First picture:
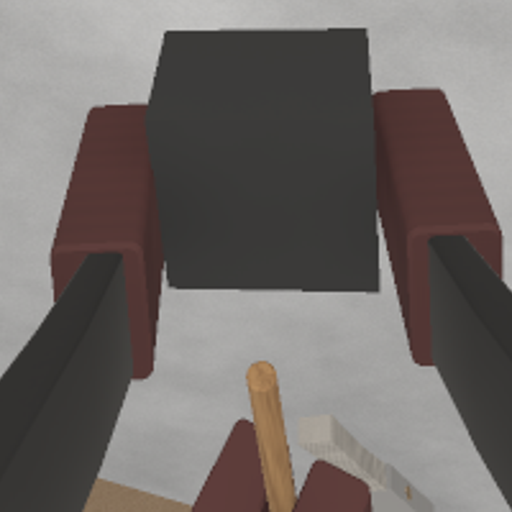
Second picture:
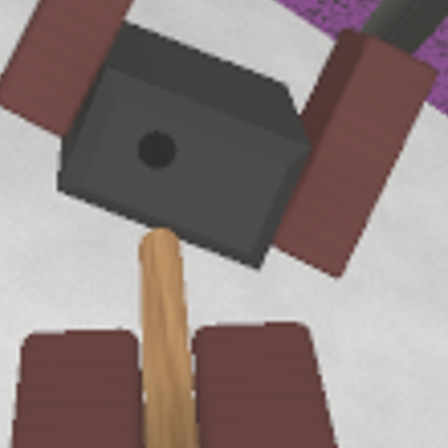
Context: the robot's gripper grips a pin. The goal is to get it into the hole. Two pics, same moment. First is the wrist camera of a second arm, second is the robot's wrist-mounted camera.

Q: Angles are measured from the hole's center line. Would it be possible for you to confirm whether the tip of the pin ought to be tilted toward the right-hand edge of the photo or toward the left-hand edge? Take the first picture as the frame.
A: It ought to be tilted toward the right-hand edge.
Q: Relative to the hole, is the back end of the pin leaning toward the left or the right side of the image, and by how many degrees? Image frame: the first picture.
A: Toward the right side, 2.4 degrees
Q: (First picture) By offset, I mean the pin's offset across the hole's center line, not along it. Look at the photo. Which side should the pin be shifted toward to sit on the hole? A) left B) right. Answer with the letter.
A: A
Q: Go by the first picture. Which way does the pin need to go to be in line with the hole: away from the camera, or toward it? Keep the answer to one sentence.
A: It needs to go toward the camera.
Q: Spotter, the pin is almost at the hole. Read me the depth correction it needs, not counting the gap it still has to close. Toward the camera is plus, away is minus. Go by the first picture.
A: +2.0 mm
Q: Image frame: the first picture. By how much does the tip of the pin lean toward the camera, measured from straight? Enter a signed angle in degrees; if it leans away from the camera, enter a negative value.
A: 4.5°
